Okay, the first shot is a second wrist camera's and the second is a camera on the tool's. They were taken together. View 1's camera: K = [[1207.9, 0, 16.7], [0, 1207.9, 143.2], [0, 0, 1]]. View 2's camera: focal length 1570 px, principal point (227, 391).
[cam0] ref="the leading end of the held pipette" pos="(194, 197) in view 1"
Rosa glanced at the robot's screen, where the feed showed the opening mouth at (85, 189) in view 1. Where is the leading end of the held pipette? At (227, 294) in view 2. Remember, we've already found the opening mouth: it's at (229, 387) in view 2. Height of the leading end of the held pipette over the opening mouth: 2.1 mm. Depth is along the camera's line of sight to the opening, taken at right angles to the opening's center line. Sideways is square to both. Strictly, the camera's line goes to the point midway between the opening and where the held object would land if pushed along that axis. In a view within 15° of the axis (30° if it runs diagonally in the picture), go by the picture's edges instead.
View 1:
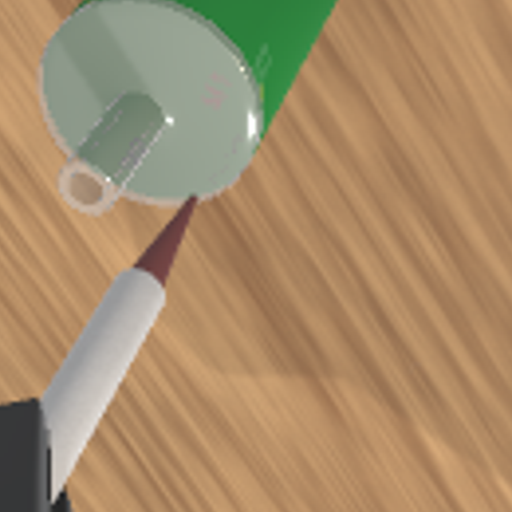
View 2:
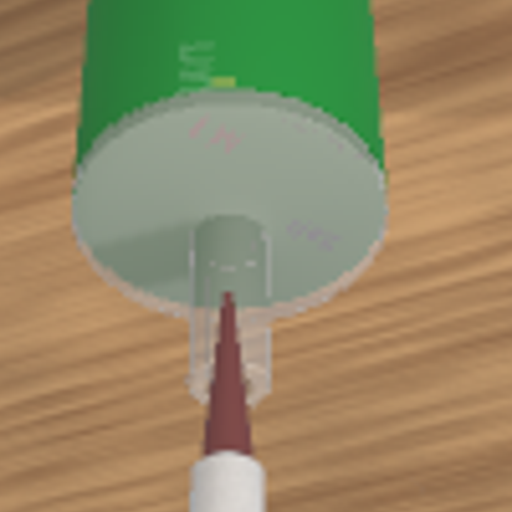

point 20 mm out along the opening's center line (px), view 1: (41, 250)
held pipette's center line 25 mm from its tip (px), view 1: (145, 280)
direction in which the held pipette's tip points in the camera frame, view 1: [0.42, -0.50, 0.76]
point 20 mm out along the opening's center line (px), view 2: (229, 507)
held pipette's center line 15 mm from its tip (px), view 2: (227, 388)
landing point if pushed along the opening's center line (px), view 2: (227, 282)
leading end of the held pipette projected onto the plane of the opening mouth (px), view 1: (198, 191)
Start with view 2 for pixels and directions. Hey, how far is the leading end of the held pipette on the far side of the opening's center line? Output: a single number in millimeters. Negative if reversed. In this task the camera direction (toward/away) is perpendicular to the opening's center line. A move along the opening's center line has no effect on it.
-22
